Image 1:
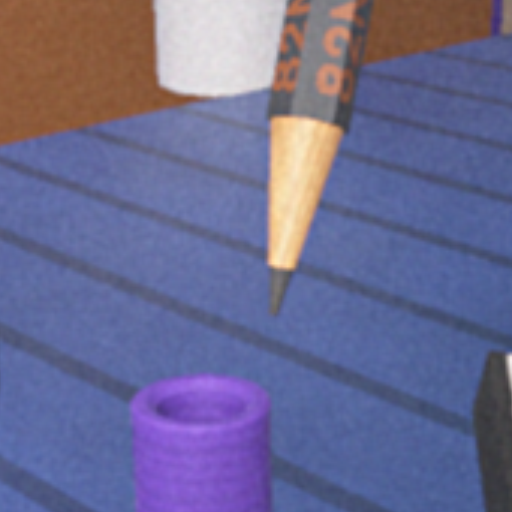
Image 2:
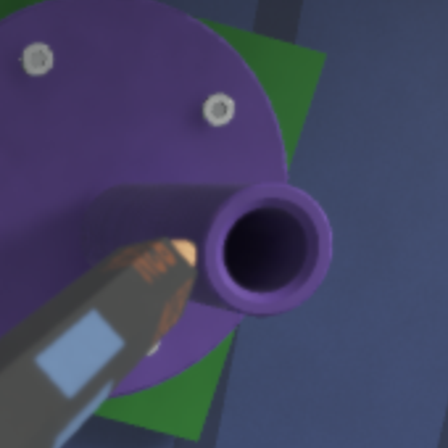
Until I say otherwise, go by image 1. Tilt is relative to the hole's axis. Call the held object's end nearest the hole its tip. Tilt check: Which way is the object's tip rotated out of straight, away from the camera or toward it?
The tip is rotated 24.1° toward the camera.
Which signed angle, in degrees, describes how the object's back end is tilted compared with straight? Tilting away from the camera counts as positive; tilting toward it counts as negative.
+24.1°
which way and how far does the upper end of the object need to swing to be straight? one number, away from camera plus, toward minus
-24.1°
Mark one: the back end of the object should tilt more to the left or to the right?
left
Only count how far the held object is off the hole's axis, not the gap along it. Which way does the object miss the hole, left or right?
right
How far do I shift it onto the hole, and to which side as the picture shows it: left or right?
8.1 mm to the left
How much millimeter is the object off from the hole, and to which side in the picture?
8.1 mm to the right
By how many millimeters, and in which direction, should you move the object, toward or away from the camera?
7.3 mm toward the camera
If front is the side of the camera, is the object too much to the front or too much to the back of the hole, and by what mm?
Too much to the back, 7.3 mm.
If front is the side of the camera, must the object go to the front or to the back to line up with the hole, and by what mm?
To the front, 7.3 mm.
